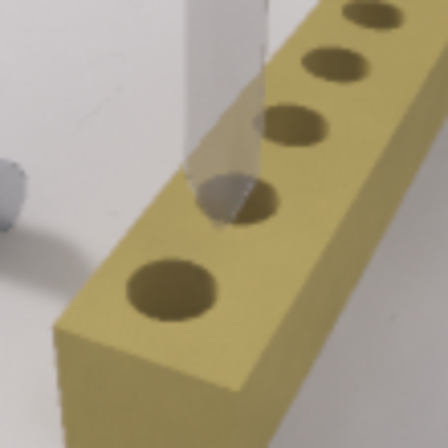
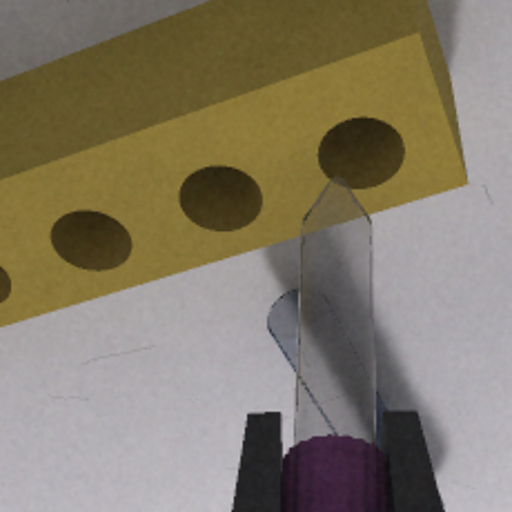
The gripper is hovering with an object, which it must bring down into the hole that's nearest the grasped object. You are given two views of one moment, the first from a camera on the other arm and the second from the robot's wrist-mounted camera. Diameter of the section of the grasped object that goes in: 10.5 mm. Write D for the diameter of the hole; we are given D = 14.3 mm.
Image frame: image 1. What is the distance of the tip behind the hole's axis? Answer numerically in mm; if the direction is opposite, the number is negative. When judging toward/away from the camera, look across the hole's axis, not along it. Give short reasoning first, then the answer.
Image 1: tip at (220, 224), hole at (172, 289)
Image 2: tip at (337, 183), hole at (361, 154)
Let g be the gap along the axis, d the offset away from image 1's camera, and s the offset to the right in image 1
s ≈ 6.8 mm
In image 1 it looks 9.5 mm out along the axis: 0.74 g + 0.68 d - 0.02 s = 9.5
In image 2 it looks -4.0 mm across the axis (right is positive): -0.78 d - 0.63 s = -4.0
Solving: g = 13.4 mm, d = -0.4 mm
Final answer: -0.4

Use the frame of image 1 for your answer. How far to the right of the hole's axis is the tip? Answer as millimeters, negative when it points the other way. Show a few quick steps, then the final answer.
Tip at (220, 224), hole at (172, 289)
Gap along the axis ≈ 13.5 mm
Pushed straight in, it lands at (216, 292)
Its miss has a component of 44.6 px to the right
Scale that way ≈ 6.56 px/mm
Offset = 44.6 / 6.56 = 6.8 mm
Final answer: 6.8

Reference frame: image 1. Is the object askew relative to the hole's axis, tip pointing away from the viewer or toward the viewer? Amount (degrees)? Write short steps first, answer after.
Tip at (220, 224)
30 mm back along its center line: (225, 37)
If it were straight, that would be at (227, 44)
The difference has a component of 7.4 px away from the viewer
At about 3.79 px/mm, that's 7.4 / 3.79 = 2.0 mm
Its tail end leans asin(2.0 / 30) = 4° that way, so its tip points toward the viewer
Final answer: toward, 4°
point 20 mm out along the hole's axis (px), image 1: (173, 185)
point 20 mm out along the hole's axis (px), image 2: (367, 237)
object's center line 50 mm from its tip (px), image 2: (334, 459)
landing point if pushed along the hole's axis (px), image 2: (334, 128)

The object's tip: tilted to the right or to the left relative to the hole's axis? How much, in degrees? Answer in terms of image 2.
right, 2°
